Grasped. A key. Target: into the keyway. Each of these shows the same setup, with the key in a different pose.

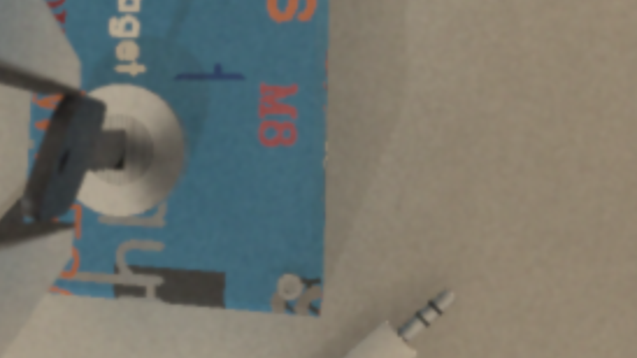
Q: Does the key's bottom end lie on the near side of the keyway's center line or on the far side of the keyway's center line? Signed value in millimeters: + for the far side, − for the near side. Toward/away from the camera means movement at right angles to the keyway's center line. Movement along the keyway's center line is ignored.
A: 0.0
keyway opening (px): (119, 149)

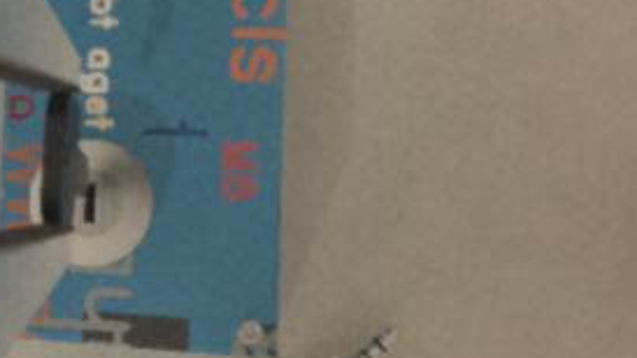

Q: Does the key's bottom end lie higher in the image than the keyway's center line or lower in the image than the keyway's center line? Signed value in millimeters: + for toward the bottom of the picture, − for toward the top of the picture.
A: -4.7
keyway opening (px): (90, 202)

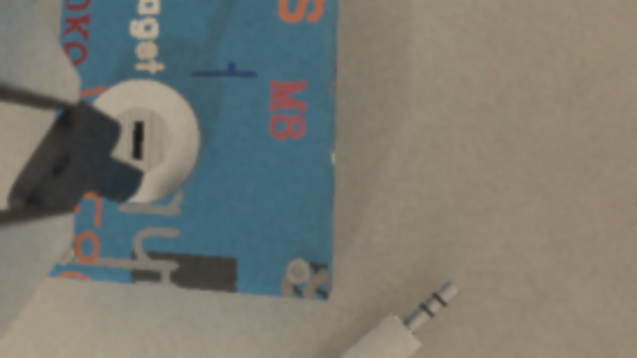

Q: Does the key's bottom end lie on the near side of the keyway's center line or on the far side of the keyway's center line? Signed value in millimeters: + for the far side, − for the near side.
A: -4.5
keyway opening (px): (138, 140)

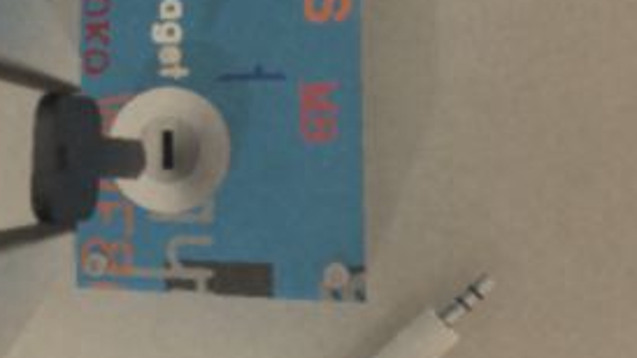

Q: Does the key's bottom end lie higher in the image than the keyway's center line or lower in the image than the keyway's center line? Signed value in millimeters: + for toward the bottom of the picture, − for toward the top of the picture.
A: 2.3
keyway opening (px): (167, 149)

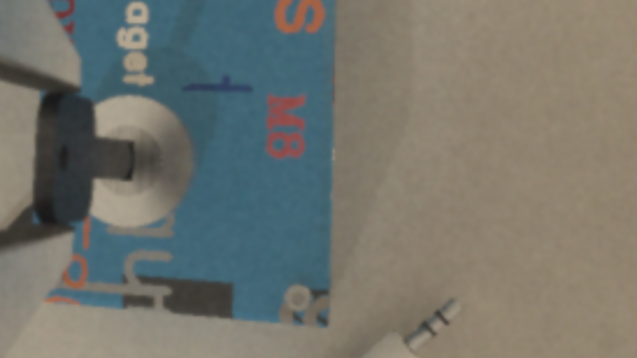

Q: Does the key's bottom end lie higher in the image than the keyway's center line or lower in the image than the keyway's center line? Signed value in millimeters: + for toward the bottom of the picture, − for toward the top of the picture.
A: 0.0
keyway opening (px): (127, 160)

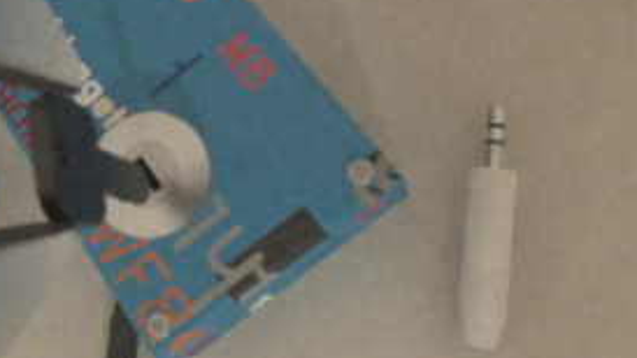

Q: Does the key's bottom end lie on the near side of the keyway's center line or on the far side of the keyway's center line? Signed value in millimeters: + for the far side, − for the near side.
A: -3.4
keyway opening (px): (147, 173)

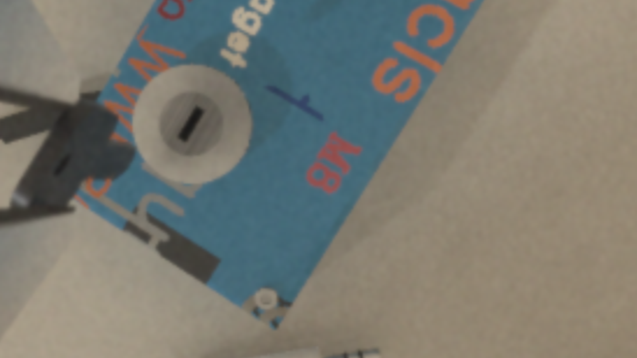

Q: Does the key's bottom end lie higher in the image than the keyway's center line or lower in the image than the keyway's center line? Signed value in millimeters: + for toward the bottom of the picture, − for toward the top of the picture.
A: 6.8
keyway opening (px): (190, 124)

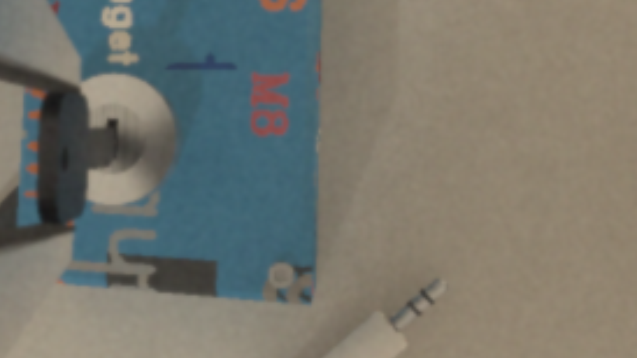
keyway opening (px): (111, 138)
